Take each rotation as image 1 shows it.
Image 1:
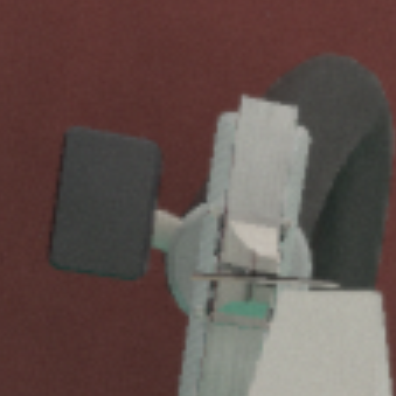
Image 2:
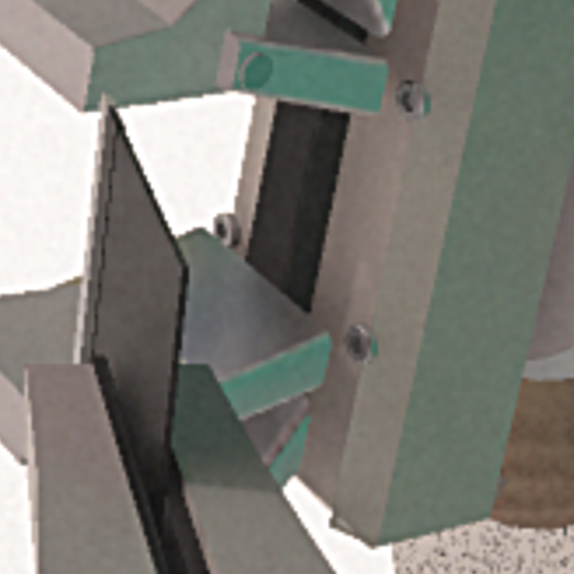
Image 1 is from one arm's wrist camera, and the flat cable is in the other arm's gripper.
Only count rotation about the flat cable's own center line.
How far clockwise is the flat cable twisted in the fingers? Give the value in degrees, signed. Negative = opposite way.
-6
